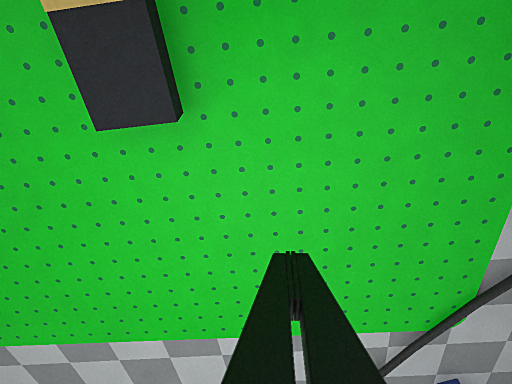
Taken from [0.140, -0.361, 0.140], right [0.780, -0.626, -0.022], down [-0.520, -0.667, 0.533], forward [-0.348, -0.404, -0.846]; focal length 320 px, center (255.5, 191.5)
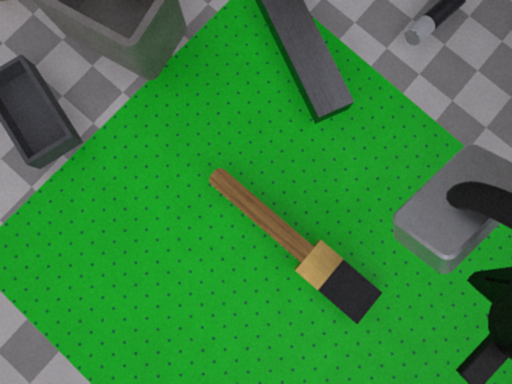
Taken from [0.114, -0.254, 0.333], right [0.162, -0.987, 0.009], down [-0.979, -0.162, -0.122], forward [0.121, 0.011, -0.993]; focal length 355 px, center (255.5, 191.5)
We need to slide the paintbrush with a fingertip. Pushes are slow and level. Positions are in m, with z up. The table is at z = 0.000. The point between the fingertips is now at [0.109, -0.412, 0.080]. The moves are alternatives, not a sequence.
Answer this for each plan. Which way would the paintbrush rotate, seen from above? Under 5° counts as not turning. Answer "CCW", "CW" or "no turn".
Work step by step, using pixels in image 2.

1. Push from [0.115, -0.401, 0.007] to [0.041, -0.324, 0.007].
Center of mass: [301, 249]
Path: [413, 261] to [317, 330]
Looking along the push, its line passes 0.066 m left of the center of mass.
Pushing on the left turns it clockwise.
Answer: CW

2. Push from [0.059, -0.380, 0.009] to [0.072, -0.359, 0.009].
Center of mass: [301, 249]
Path: [383, 321] to [362, 302]
The line of the push goes through the center of mass.
That leaves almost no lever to turn it.
Answer: no turn
